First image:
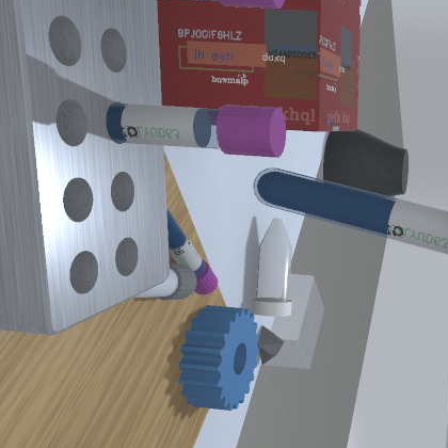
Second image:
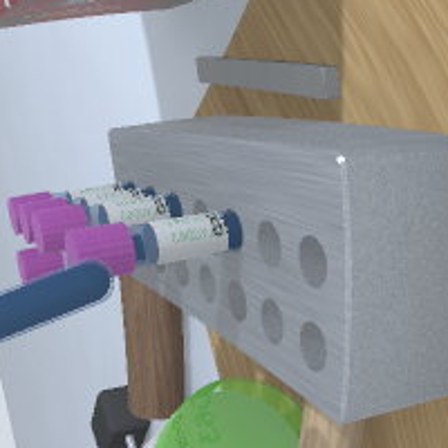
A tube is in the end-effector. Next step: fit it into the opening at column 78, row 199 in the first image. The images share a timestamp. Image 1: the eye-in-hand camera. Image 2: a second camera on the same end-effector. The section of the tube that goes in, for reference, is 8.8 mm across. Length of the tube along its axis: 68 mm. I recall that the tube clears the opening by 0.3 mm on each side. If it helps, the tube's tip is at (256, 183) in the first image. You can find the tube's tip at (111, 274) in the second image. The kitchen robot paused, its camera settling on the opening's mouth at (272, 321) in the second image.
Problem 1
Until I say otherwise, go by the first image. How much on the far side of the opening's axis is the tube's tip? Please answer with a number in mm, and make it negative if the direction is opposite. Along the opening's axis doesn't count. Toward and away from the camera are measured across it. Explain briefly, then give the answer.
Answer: The first image: tip at (256, 183), opening at (78, 199)
The second image: tip at (111, 274), opening at (272, 321)
Let g be the gap along the axis, d the offset away from the first image's camera, and s the offset downward in the first image
s ≈ -6.5 mm
In the first image it looks 34.9 mm out along the axis: 0.82 g + 0.58 d + 0.02 s = 34.9
In the second image it looks -14.7 mm across the axis (down is positive): -0.87 d + 0.5 s = -14.7
Solving: g = 33.4 mm, d = 13.2 mm
Final answer: 13.2
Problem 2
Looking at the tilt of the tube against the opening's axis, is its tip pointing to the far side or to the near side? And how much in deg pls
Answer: 7° to the far side
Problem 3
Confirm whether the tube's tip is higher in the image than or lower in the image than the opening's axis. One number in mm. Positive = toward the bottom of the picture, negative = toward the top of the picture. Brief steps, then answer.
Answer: Tip at (256, 183), opening at (78, 199)
Gap along the axis ≈ 33.5 mm
Pushed straight in, it lands at (117, 173)
Its miss has a component of 29.2 px toward the top of the picture
Scale that way ≈ 4.52 px/mm
Offset = 29.2 / 4.52 = 6.5 mm
Final answer: -6.5
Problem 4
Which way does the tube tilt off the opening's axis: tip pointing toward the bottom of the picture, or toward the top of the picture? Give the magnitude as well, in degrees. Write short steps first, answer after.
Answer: Tip at (256, 183)
30 mm back along its center line: (379, 215)
If it were straight, that would be at (386, 192)
The difference has a component of 23.5 px toward the bottom of the picture
At about 4.55 px/mm, that's 23.5 / 4.55 = 5.2 mm
Its tail end leans asin(5.2 / 30) = 10° that way, so its tip points toward the top of the picture
Final answer: 10° up
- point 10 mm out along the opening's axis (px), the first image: (123, 203)
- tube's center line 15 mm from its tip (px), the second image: (43, 300)
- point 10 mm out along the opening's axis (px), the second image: (231, 329)
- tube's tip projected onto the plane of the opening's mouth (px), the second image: (258, 249)
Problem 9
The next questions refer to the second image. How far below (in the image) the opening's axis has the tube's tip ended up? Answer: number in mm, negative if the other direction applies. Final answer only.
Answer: -14.7
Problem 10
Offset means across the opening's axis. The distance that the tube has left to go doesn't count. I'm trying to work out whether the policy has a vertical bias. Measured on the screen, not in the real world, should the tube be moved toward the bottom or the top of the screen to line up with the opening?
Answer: Bottom
